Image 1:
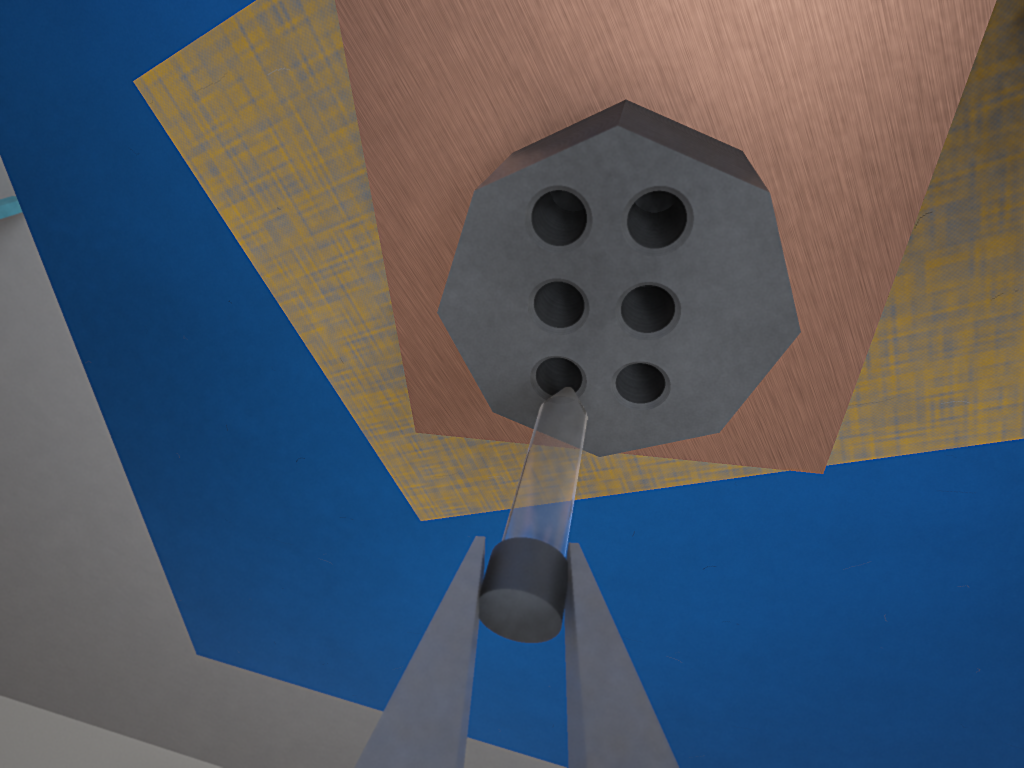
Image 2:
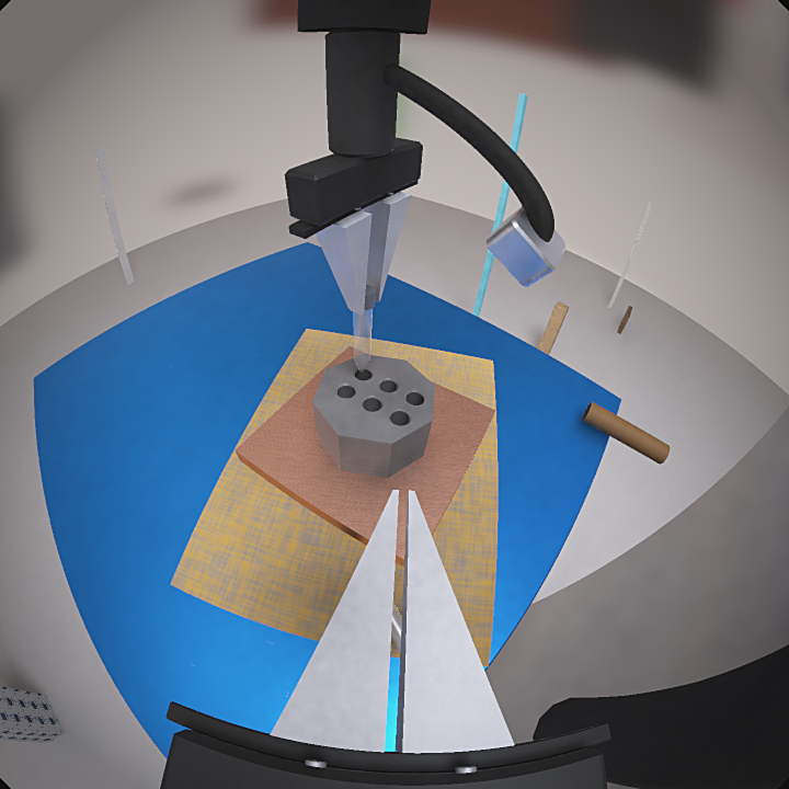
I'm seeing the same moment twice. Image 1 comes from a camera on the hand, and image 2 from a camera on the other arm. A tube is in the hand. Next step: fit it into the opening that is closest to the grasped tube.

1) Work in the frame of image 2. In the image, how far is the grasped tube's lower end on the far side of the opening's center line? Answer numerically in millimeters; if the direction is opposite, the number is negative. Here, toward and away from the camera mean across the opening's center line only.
-4
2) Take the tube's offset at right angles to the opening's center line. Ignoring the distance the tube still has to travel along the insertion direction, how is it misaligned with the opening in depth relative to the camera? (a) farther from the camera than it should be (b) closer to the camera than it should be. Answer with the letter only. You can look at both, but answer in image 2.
b
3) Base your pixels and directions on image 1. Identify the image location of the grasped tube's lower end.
(568, 391)
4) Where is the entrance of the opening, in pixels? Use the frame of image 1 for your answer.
(558, 380)
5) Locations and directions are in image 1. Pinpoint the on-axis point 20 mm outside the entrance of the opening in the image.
(549, 412)
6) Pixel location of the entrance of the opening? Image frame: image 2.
(363, 373)
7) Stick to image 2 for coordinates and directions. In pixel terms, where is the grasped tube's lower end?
(361, 370)
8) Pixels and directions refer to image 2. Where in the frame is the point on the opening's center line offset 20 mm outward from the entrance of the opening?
(363, 358)
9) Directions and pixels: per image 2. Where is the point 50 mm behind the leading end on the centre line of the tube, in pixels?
(362, 328)
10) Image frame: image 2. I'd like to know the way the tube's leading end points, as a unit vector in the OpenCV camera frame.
[-0.08, 0.70, 0.71]
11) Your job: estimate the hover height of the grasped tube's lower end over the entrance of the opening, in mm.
8 mm
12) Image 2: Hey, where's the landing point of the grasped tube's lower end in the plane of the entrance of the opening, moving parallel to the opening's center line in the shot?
(361, 376)
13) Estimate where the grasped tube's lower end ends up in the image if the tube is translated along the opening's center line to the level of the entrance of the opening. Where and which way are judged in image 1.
(571, 379)
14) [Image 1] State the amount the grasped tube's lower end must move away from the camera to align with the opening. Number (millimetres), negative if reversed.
2
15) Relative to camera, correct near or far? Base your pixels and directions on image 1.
Far
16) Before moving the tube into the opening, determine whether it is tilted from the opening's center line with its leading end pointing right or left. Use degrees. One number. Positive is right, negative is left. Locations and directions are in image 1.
0
